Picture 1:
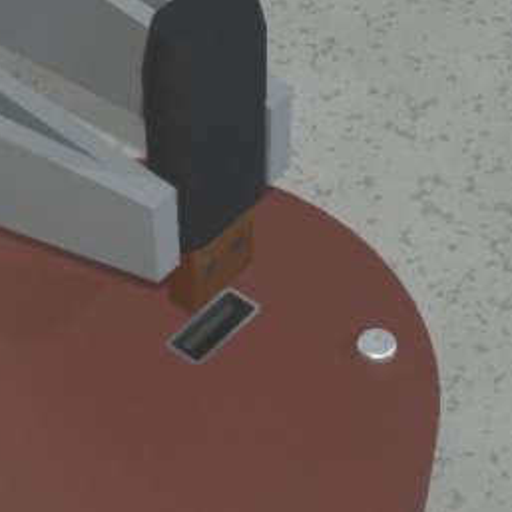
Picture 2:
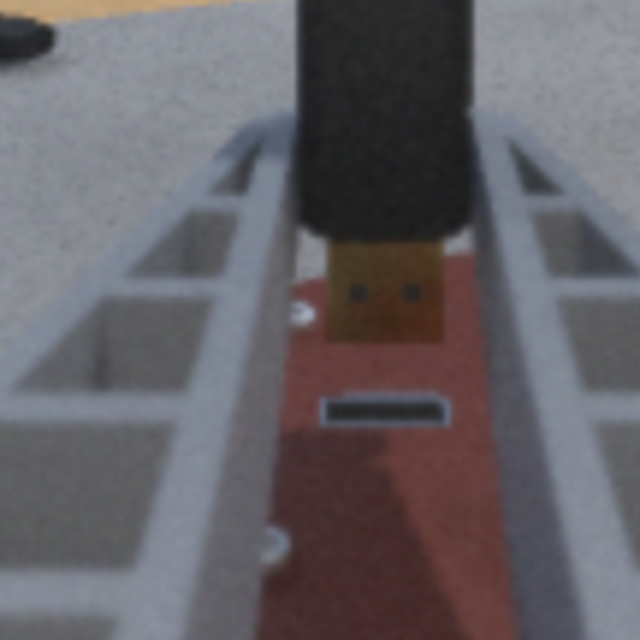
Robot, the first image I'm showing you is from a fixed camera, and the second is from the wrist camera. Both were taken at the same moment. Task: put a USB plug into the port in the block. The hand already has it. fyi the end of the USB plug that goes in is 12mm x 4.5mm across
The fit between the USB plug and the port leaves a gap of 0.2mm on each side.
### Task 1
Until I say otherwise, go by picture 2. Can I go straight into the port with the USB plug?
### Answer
Yes. It's lined up and straight, so push it straight in.
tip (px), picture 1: [211, 278]
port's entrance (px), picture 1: [213, 325]
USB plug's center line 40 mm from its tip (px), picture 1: [203, 21]
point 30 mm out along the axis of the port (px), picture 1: [208, 155]
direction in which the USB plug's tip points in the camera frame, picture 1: [-0.06, 0.51, 0.86]
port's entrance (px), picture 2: [384, 411]
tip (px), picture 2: [385, 333]
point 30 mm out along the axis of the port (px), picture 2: [384, 144]
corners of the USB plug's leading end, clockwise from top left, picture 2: [328, 323], [442, 323], [443, 344], [326, 344]
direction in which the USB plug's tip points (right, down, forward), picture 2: [0.00, 0.97, 0.24]
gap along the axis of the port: 0.9 cm
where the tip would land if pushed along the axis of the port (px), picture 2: [385, 412]
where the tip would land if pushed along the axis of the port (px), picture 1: [212, 325]
